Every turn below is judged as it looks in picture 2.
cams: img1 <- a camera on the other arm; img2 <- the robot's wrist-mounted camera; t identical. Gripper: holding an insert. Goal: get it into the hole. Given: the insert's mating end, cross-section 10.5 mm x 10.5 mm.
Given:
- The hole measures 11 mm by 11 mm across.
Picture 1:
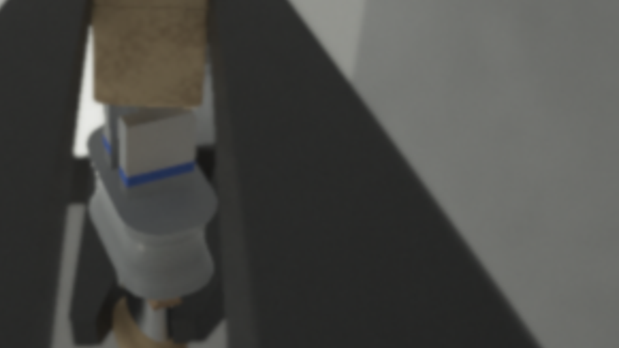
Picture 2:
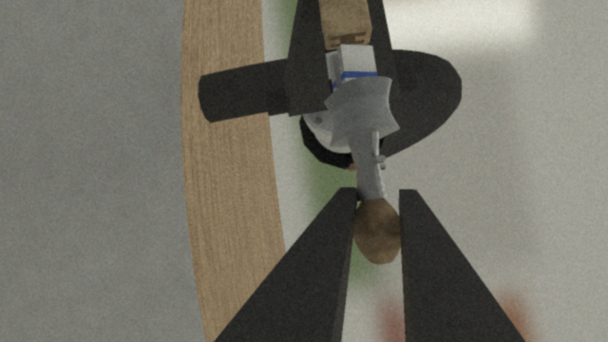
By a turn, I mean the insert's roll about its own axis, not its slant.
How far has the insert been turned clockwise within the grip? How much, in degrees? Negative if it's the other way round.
26
